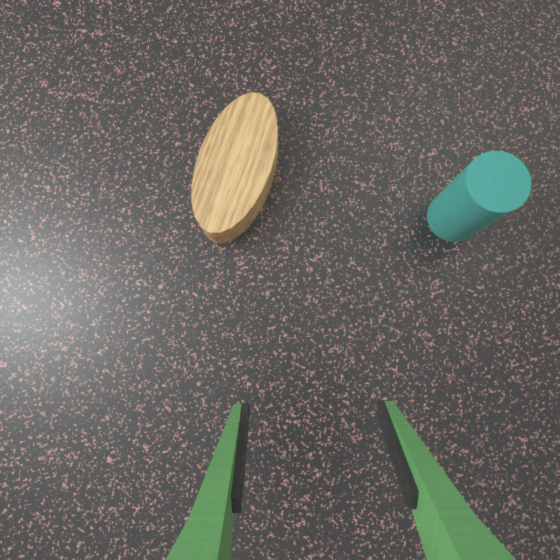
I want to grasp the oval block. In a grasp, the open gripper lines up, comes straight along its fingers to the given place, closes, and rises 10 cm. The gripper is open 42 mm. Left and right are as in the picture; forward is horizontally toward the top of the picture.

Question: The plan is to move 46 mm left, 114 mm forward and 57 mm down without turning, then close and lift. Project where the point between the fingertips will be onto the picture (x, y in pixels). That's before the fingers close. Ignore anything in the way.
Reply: (210, 159)

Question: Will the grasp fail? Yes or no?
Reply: Yes
